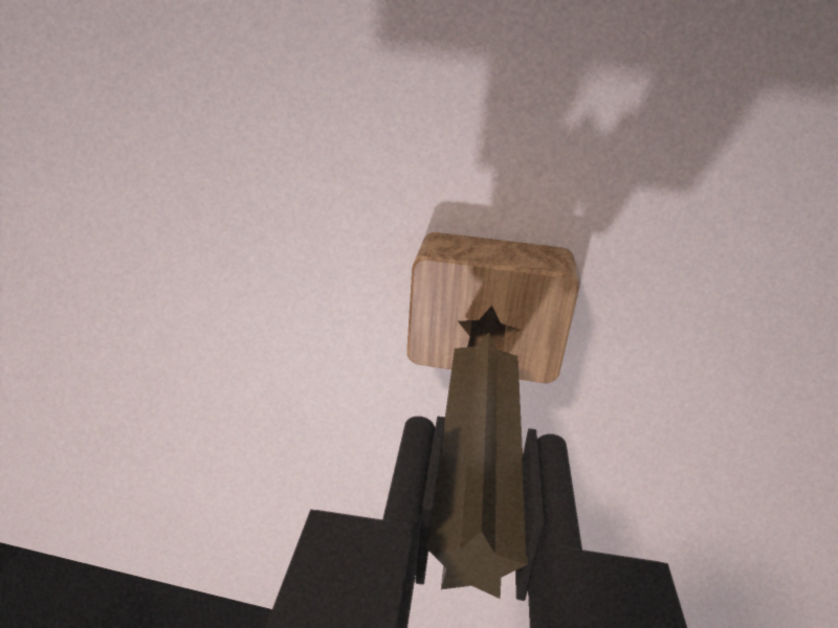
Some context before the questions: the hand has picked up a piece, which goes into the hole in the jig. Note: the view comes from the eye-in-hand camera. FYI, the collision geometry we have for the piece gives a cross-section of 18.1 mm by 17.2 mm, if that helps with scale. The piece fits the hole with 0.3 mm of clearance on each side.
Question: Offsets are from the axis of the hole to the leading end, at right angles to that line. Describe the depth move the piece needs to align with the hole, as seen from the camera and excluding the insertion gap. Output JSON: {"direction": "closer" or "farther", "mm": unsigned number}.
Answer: {"direction": "closer", "mm": 3.2}
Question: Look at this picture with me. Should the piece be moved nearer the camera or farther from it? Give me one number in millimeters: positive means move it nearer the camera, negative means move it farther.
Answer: +3.2 mm
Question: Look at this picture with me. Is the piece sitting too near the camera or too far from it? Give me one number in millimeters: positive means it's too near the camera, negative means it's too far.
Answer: -3.2 mm
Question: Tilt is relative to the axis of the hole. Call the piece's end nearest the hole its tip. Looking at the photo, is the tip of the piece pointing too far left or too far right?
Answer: It's pointing too far left.
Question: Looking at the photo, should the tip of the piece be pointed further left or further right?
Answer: It should be pointed further right.
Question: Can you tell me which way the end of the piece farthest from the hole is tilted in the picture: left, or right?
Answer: Right
